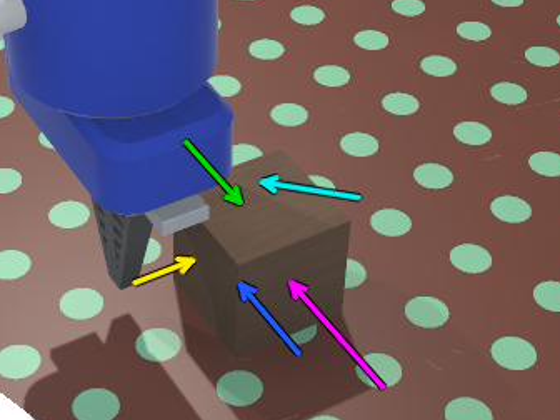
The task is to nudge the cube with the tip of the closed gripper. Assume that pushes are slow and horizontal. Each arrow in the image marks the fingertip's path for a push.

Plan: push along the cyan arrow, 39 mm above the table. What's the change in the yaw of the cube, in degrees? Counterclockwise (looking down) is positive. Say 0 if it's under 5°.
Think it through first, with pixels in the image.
The push goes from (358, 197) to (262, 182).
In the image, it goes mostly left.
The center of mass is at (258, 251). Projected to the push's height, it's at (260, 219).
The push's line passes above the center of mass.
Pushing left, above the center of mass, turns it counterclockwise.
Answer: 25
